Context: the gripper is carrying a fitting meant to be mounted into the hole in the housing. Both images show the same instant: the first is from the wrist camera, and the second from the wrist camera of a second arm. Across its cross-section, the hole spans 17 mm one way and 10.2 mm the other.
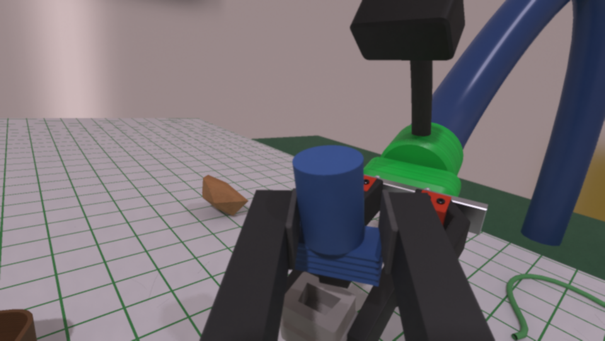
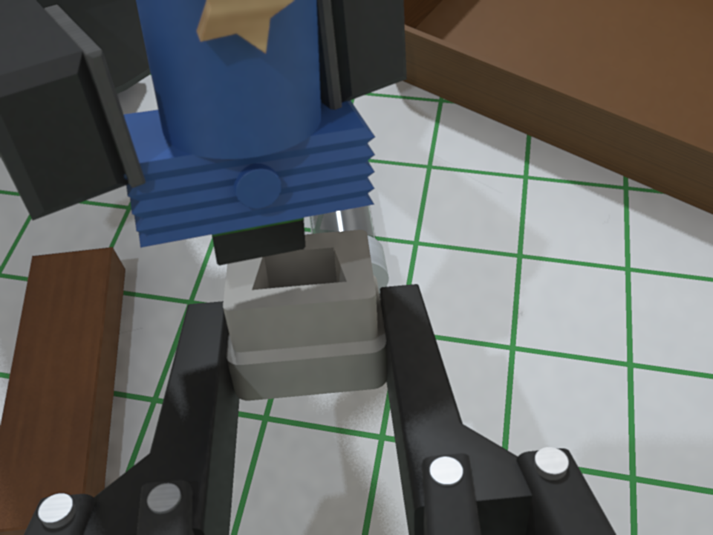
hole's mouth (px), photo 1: [317, 299]
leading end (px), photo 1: [336, 278]
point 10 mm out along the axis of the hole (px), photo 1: [316, 282]
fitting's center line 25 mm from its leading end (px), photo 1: [332, 229]
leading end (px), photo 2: [257, 243]
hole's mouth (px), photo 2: [298, 267]
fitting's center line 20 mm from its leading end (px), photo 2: [244, 137]
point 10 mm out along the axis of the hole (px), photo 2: [293, 223]
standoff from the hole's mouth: 0.0106 m
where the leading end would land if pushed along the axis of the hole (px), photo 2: [265, 290]
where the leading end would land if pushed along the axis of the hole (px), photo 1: [336, 295]
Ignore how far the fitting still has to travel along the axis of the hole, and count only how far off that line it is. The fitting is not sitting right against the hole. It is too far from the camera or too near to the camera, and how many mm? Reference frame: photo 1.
Too far from the camera, by 1.5 mm.
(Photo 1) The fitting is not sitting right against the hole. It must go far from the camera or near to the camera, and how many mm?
Near to the camera, by 1.5 mm.
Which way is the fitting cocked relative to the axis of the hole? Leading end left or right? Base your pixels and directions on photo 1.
right
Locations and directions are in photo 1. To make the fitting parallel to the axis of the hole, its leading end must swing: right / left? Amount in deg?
2° left
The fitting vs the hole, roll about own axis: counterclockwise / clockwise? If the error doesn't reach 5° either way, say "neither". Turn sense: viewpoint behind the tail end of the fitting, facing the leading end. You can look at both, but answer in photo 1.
counterclockwise
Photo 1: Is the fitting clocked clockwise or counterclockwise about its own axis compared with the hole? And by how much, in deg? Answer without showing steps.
13° counterclockwise
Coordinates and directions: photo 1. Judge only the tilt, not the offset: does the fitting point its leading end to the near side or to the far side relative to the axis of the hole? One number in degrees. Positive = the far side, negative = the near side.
-1
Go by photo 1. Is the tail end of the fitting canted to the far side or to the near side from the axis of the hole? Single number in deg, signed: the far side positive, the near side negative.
+1
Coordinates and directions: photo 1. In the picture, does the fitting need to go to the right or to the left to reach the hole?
It needs to go to the left.
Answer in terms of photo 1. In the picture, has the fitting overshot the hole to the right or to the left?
It has overshot to the right.
